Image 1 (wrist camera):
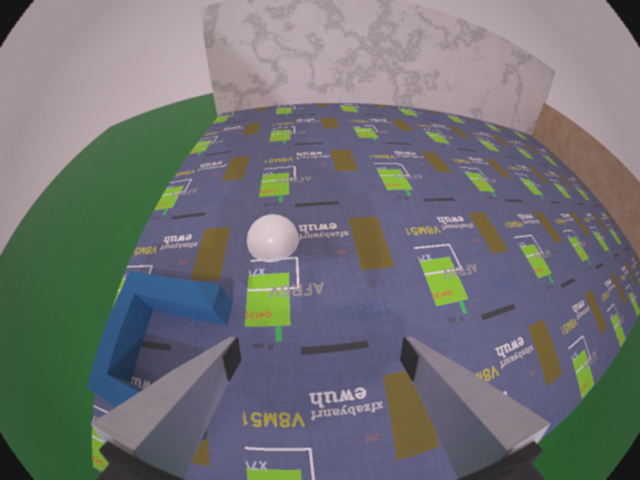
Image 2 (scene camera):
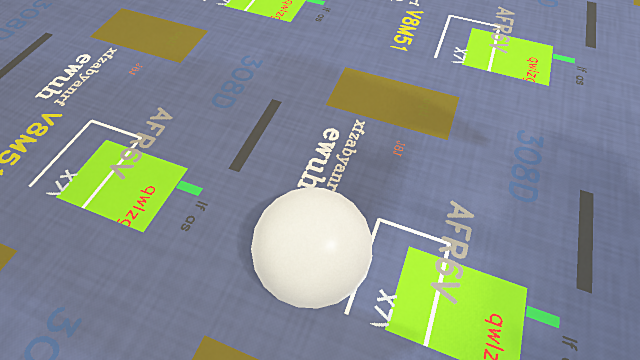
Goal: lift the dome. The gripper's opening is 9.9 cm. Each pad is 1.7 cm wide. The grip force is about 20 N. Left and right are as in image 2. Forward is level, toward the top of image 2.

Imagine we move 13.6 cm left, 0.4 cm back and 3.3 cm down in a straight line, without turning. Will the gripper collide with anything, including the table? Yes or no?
Yes
